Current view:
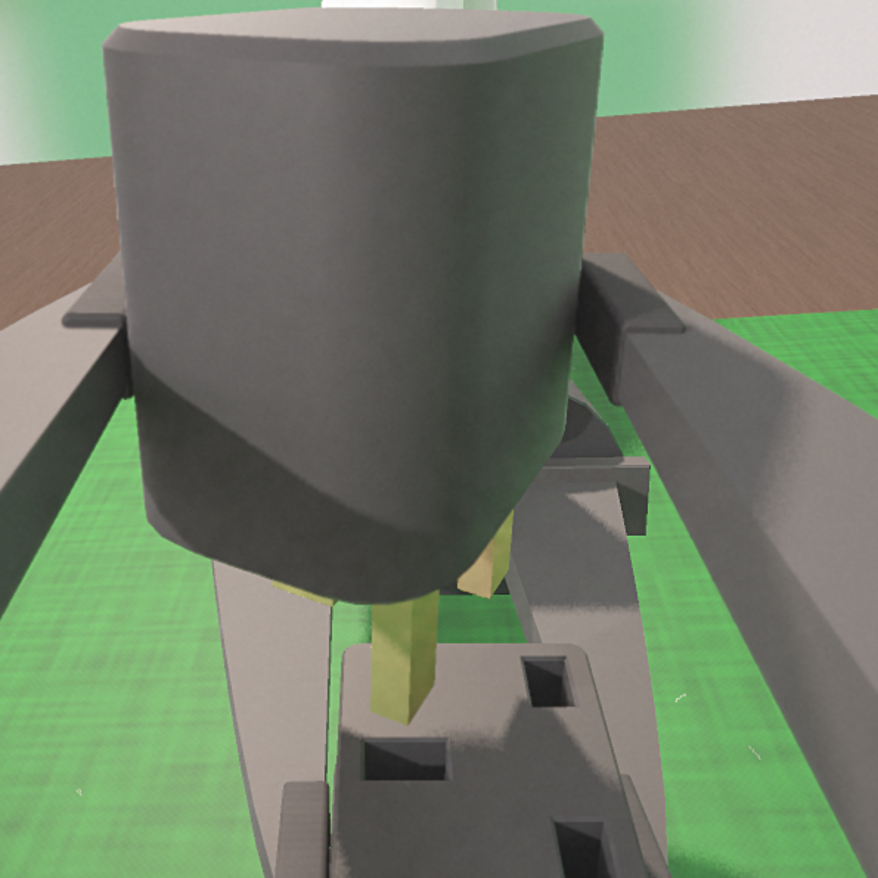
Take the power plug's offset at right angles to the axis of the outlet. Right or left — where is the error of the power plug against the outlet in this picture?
Left
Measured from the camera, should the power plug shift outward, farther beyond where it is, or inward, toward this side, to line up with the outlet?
Inward
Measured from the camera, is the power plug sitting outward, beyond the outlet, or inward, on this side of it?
Outward
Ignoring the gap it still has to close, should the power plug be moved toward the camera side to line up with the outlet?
Yes
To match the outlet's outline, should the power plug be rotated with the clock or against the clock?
against
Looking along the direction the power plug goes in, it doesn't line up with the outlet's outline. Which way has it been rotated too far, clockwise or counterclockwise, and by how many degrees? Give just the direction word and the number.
clockwise 27
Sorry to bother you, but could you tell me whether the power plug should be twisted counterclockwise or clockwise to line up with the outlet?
Counterclockwise
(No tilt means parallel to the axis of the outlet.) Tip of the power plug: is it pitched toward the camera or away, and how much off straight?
Toward, 3°
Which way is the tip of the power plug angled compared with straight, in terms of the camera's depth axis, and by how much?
Toward the camera, 3°
